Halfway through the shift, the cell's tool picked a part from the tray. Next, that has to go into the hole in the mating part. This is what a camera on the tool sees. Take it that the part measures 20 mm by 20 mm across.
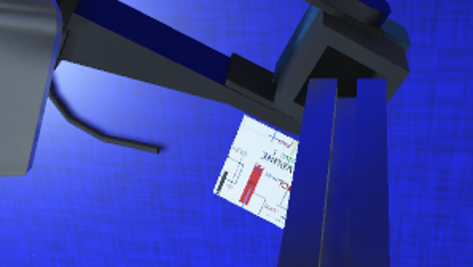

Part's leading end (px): (345, 111)
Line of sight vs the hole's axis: 23 deg
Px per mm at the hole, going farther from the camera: 3.1
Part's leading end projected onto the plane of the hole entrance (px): (345, 81)

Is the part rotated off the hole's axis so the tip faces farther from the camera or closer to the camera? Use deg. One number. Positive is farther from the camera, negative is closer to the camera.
-4

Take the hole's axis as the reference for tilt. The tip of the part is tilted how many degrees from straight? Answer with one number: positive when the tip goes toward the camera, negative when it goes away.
+4°
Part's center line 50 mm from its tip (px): (337, 224)
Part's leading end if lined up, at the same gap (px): (339, 120)
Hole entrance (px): (339, 89)
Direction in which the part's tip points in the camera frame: [0.18, -0.62, 0.76]

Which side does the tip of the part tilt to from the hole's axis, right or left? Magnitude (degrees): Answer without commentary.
Right, 2 deg

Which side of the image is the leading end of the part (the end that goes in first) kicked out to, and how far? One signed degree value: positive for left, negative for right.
-2°

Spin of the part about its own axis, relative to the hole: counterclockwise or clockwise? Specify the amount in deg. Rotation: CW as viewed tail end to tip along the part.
Counterclockwise, 30 deg

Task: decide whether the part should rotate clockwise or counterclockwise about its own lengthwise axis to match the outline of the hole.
Clockwise

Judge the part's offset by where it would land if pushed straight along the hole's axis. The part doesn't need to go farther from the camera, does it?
Yes, it does.
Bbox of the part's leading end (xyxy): [309, 78, 385, 143]
